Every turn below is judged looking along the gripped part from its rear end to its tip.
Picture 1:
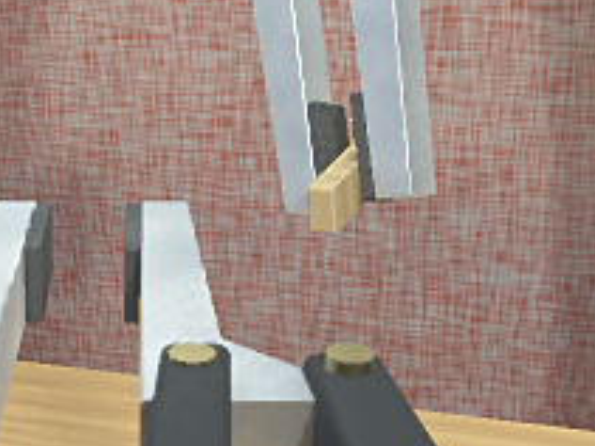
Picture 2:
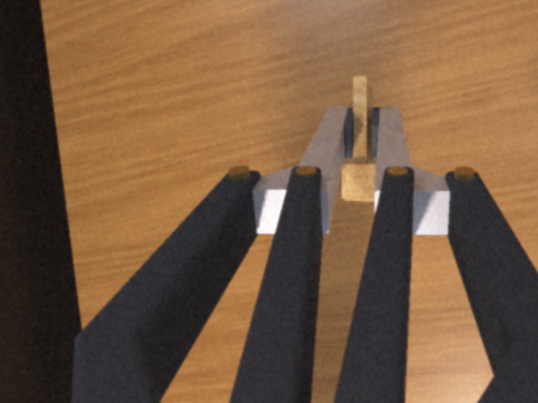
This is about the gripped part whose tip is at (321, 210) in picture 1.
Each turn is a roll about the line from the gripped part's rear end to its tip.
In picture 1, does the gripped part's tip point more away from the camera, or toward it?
Toward
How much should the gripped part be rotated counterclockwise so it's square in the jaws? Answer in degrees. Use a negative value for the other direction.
-14.3
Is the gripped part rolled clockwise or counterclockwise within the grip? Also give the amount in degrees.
14.3 degrees counterclockwise
